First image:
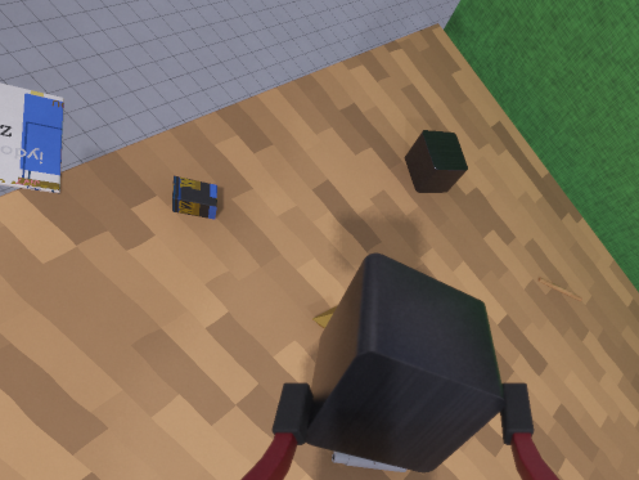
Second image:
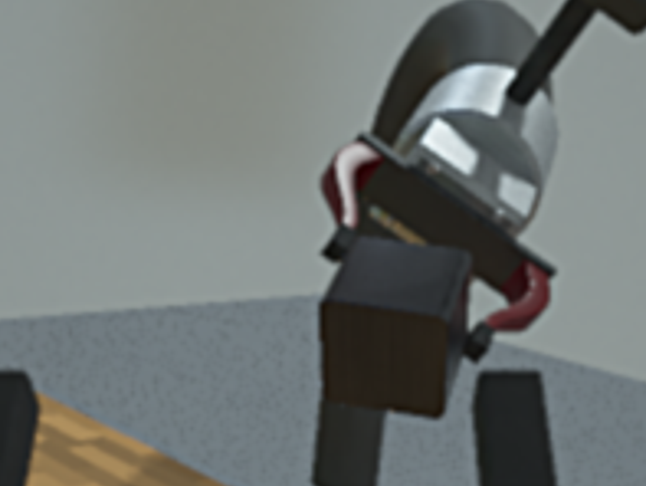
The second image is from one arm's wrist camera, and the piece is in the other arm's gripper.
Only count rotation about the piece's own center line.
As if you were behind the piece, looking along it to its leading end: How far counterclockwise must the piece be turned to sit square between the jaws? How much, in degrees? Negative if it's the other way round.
31.3

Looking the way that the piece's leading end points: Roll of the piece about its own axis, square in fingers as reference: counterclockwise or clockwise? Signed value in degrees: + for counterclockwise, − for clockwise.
-31.3

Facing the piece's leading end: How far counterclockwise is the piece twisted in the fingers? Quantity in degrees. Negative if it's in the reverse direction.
31.3

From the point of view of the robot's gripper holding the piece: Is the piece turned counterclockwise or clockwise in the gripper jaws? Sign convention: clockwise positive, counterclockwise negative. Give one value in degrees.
31.3
